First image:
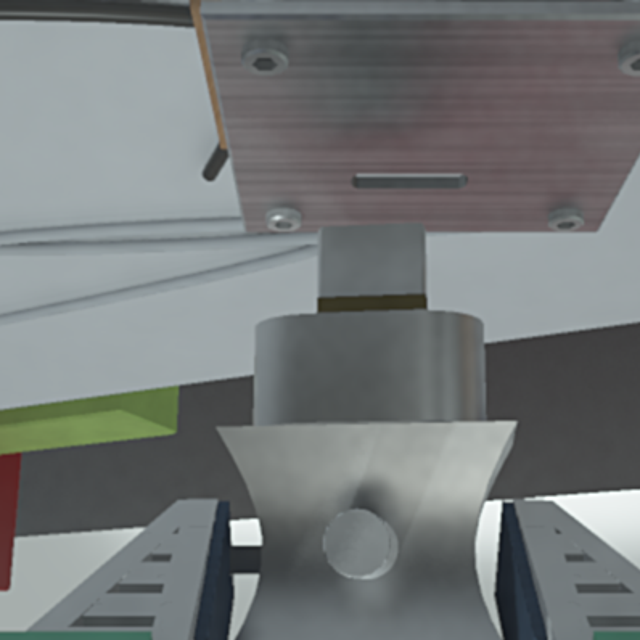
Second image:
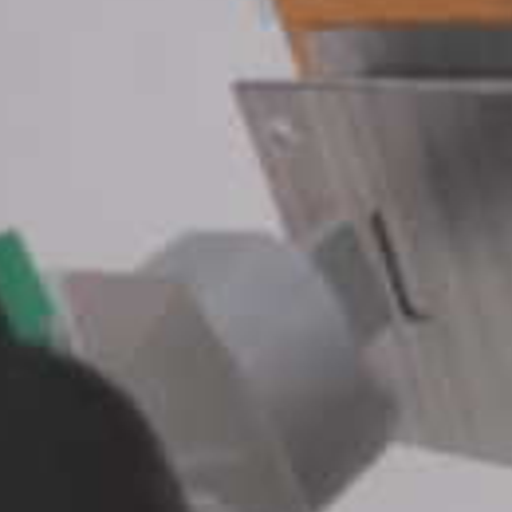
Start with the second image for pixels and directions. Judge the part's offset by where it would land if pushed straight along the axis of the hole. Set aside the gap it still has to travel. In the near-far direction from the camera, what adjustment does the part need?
Move it farther from the camera.
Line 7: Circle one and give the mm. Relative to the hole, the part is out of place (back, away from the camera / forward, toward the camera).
Forward, toward the camera, 4.1 mm
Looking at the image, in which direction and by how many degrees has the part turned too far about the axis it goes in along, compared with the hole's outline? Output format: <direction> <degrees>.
counterclockwise 7
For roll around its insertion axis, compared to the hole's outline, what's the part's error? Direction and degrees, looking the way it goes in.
Counterclockwise 7°
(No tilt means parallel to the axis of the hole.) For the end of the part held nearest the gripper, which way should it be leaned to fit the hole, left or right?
right
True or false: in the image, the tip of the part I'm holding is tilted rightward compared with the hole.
True
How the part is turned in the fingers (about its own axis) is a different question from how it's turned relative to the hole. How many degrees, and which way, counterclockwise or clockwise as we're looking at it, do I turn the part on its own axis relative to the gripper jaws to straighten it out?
7 degrees clockwise
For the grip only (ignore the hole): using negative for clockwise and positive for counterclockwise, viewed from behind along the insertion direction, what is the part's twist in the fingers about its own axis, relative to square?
7°
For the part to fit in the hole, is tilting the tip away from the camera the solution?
Yes
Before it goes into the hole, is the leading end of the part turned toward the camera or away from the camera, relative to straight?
toward
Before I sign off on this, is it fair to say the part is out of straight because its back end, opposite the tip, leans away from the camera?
Yes
